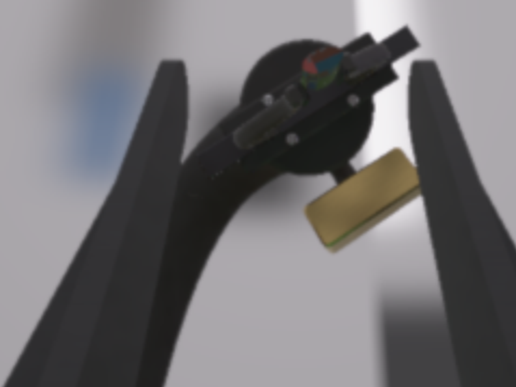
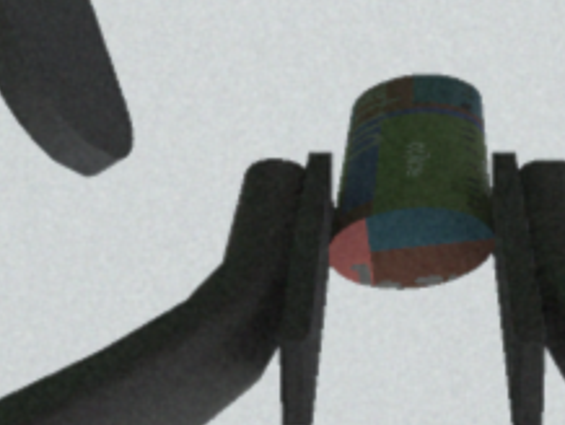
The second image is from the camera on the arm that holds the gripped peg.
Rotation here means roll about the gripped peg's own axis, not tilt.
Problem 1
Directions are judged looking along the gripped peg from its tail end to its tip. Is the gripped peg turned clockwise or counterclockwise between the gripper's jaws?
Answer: counterclockwise
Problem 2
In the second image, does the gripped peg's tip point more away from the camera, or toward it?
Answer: away
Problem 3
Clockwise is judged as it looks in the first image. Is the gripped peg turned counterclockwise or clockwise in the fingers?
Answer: clockwise
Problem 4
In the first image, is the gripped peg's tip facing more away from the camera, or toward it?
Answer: toward
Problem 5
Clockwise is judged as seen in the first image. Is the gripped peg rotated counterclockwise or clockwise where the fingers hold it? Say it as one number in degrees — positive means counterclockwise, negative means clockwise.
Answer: -7
